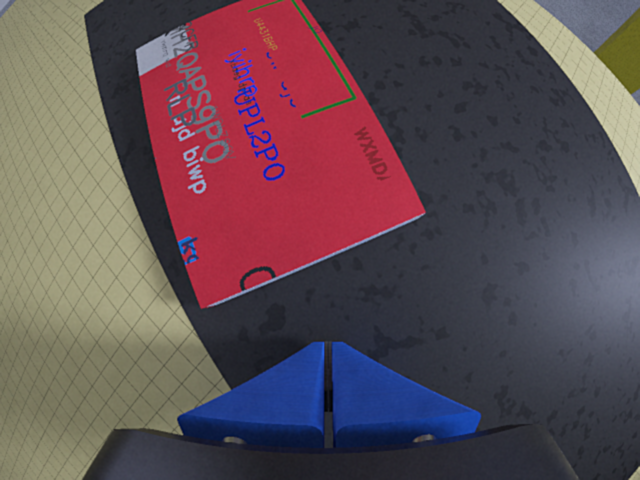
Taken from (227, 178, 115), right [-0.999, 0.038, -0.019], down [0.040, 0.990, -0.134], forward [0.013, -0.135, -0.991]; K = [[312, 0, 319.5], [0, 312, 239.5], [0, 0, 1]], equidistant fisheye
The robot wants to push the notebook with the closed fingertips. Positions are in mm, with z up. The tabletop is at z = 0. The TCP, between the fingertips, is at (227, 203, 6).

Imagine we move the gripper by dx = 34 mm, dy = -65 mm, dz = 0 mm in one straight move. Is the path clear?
No.
